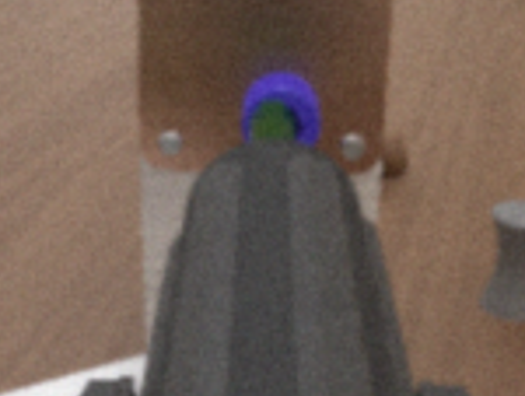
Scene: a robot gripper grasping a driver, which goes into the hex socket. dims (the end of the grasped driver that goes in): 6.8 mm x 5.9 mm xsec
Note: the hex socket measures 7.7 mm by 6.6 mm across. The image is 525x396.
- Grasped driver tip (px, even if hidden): (272,116)
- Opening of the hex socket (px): (281,126)
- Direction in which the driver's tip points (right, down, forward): [-0.02, -0.41, 0.91]
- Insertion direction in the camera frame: [-0.02, -0.41, 0.91]
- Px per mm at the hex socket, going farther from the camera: 5.8
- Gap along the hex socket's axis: 0 mm
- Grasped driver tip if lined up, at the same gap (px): (281,127)
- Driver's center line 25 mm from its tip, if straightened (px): (273,172)
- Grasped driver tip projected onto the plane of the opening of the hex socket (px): (272,116)
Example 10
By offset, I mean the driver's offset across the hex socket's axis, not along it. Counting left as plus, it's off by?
1 mm
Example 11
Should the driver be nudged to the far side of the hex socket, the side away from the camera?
Yes
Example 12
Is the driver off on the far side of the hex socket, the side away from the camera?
No
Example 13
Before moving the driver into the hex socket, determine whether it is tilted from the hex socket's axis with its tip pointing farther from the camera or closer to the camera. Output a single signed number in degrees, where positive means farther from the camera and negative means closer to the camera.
0
